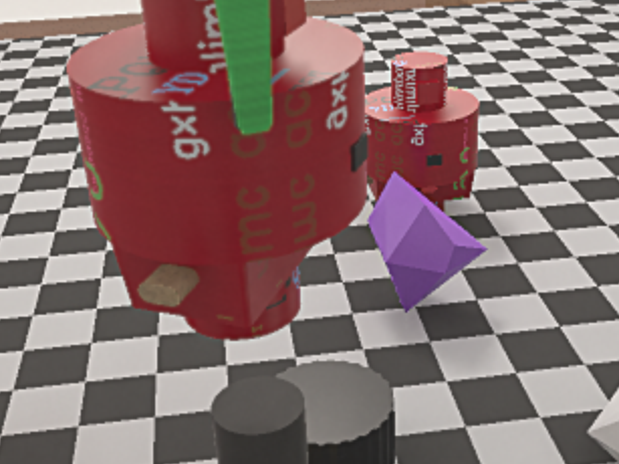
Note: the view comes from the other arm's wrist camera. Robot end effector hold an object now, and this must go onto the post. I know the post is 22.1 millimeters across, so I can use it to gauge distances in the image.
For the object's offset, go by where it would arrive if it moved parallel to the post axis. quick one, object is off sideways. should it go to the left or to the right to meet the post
to the right

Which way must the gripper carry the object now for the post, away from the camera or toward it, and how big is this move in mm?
Toward the camera, 4.8 mm.

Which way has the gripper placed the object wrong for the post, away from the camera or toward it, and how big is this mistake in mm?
Away from the camera, 4.8 mm.
